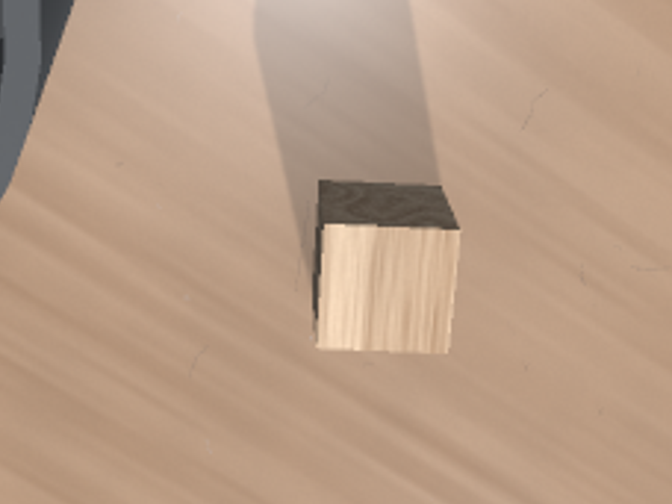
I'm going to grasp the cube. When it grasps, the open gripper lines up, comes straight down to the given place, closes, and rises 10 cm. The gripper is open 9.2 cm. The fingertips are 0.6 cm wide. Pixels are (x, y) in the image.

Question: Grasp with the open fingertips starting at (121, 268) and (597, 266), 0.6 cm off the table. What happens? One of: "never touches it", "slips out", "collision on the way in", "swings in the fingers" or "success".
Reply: success
